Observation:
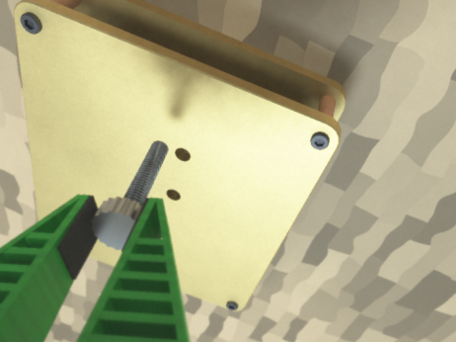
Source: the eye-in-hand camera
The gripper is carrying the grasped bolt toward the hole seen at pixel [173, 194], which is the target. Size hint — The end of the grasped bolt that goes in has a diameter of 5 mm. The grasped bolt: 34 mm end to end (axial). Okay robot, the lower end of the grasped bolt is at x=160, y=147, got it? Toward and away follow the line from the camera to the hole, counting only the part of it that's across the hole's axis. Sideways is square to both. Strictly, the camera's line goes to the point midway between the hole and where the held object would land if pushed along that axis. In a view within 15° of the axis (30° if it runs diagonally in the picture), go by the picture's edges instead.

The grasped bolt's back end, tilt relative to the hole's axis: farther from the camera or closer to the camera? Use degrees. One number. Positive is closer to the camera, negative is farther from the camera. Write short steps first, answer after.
If it were straight, the grasped bolt would be seen about 44° from end-on
It's seen about 37° from end-on
Its back end leans 44 - 37 = 7° closer to the camera, so its leading end points farther from the camera
Answer: 7

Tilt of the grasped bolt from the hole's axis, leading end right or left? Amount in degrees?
4° left

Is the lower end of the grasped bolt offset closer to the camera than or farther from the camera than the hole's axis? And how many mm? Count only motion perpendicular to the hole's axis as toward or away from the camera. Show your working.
Leading end at x=160, y=147, hole at x=173, y=194
Gap along the axis ≈ 11.3 mm
Pushed straight in, it lands at x=174, y=125
Its miss has a component of 59.7 px closer to the camera
Scale that way ≈ 2.24 px/mm
Offset = 59.7 / 2.24 = 26.7 mm
Answer: 26.7 mm closer
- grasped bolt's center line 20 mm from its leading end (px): x=137, y=192
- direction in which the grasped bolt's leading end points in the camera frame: [0.09, -0.65, 0.75]
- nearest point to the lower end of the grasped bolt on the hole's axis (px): x=161, y=217
